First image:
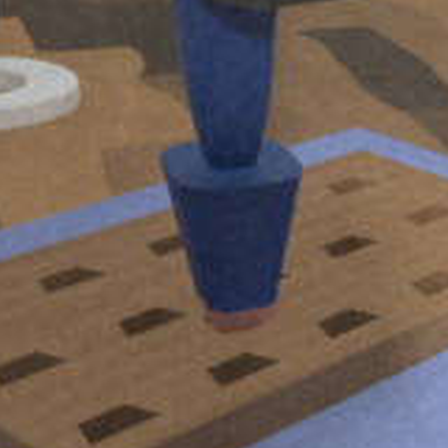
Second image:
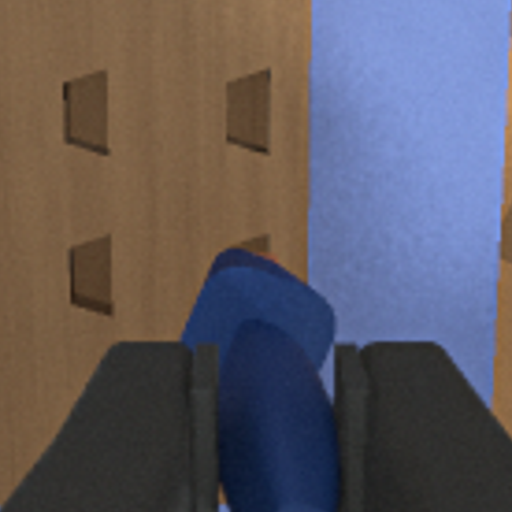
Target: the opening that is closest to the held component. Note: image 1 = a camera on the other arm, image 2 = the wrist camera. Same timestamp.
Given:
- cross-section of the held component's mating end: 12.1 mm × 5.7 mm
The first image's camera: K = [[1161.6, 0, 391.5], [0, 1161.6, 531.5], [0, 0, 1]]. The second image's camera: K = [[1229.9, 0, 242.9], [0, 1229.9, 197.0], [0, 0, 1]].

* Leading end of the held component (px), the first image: (237, 327)
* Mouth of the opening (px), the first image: (238, 367)
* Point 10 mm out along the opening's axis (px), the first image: (236, 309)
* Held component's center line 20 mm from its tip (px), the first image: (232, 206)
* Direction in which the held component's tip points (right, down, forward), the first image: [-0.05, 0.78, 0.63]
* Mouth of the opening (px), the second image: (248, 274)
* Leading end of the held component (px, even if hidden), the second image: (238, 278)
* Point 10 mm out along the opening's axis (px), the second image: (250, 295)
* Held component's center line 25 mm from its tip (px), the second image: (252, 342)
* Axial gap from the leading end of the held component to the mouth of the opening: 6.0 mm
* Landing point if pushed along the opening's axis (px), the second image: (237, 266)
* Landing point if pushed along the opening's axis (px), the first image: (238, 361)
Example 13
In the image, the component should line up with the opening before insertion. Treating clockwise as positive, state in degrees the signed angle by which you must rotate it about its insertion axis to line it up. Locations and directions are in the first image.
-23°
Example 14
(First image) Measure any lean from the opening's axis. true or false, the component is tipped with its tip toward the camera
false
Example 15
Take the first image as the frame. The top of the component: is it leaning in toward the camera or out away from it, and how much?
In toward the camera, 3 degrees
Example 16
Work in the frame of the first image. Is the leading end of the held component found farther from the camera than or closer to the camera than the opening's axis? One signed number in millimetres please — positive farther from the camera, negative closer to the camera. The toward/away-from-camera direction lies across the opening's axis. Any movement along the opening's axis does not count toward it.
2.0
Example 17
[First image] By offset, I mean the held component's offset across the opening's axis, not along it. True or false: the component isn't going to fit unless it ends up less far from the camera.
True
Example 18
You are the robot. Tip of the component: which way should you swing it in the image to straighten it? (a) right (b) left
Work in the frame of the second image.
a
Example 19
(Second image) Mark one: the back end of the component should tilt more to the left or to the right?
left
